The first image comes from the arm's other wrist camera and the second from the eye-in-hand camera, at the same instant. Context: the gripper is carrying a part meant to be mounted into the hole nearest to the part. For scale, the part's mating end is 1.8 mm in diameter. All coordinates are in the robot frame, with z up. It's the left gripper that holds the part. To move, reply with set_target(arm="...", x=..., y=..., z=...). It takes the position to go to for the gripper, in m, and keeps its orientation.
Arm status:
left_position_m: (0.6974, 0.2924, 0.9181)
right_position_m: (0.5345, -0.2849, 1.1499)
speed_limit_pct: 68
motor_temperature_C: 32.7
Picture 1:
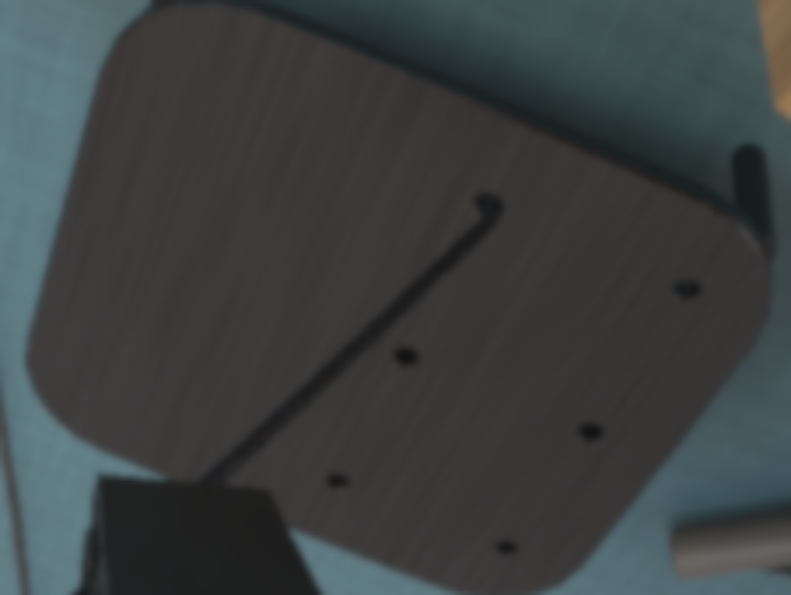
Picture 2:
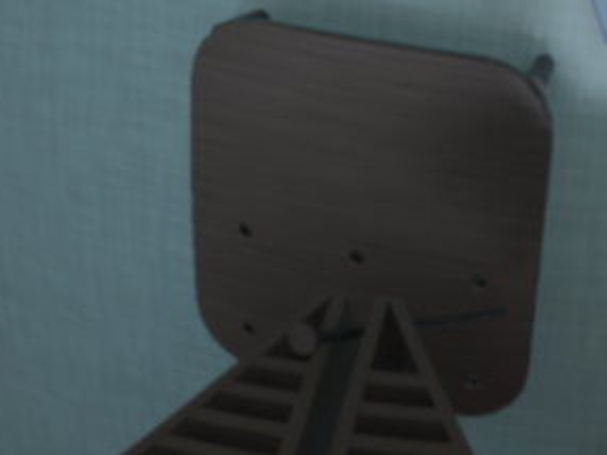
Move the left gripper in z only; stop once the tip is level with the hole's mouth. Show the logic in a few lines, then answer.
Now at (0.6974, 0.2924, 0.9181)
Move by (0.0000, 0.0000, -0.0103)
x: 0.6974 + 0.0000 = 0.6974
y: 0.2924 + 0.0000 = 0.2924
z: 0.9181 - 0.0103 = 0.9078
Answer: set_target(arm="left", x=0.6974, y=0.2924, z=0.9078)
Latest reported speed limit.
68%
